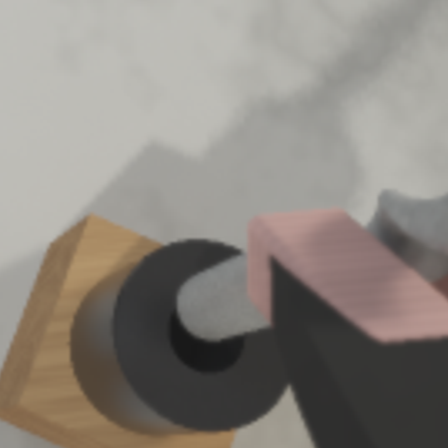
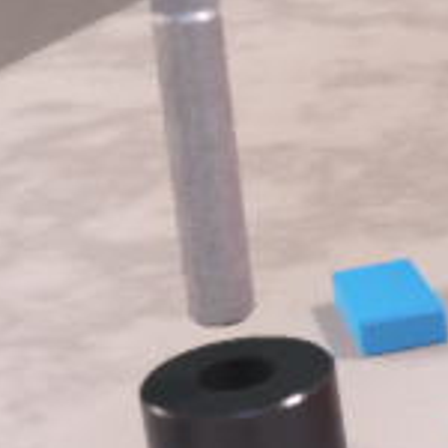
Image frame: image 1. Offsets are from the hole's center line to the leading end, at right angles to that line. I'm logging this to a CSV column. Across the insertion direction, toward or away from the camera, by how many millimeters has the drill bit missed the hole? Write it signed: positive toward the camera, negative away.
1

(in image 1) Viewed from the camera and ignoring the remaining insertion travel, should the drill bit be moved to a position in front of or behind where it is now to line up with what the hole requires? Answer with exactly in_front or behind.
behind

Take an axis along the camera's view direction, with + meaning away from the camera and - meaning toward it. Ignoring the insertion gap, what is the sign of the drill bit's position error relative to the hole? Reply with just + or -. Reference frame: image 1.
-

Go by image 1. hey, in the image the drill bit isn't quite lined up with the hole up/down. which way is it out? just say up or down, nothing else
up

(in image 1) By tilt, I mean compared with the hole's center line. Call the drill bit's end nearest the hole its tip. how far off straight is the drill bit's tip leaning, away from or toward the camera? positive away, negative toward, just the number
+2.5°

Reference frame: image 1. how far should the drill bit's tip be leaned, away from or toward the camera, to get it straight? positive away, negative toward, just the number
-2.5°

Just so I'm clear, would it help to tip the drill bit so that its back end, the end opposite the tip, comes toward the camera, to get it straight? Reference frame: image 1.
No
